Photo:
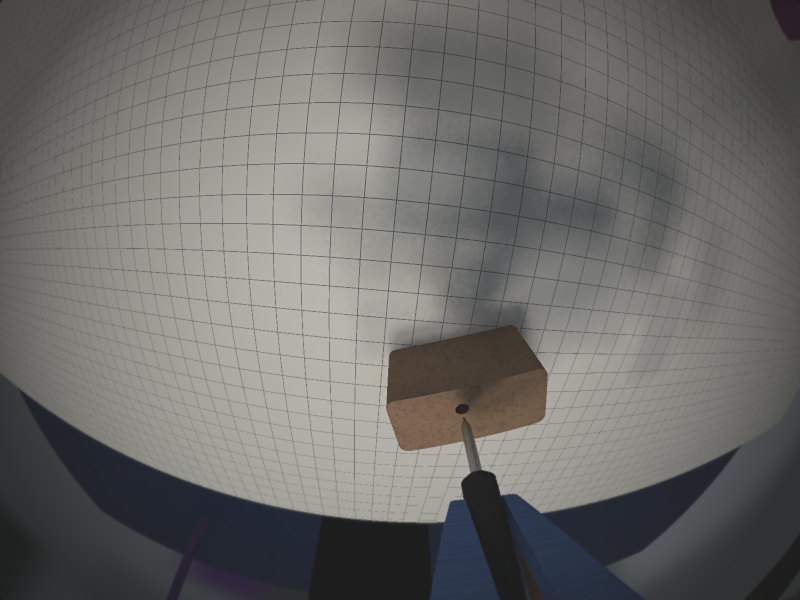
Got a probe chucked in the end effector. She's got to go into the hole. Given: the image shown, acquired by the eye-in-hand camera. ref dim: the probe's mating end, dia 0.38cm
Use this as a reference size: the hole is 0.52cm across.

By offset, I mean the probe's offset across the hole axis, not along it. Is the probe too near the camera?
No

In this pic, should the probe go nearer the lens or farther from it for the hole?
Nearer
